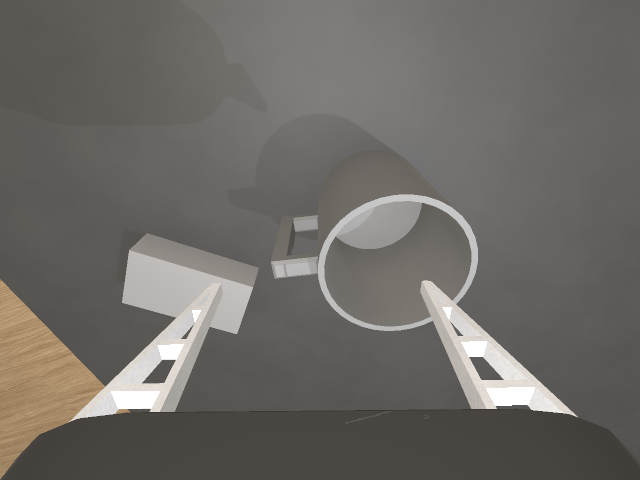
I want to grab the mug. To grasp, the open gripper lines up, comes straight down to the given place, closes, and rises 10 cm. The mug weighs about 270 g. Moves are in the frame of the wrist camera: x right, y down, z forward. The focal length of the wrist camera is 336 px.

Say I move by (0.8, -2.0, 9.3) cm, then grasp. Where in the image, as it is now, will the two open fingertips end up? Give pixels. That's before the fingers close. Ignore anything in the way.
(277, 234) and (388, 233)

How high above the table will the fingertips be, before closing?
7.0 cm

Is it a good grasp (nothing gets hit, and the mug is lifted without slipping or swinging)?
Yes.

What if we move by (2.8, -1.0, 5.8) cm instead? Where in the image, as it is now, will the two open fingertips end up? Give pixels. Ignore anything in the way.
(307, 253) and (440, 252)

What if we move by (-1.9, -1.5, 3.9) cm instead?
(206, 243) and (355, 241)

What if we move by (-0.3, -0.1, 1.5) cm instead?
(224, 280) and (401, 278)

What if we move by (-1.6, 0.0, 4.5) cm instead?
(216, 275) and (360, 273)
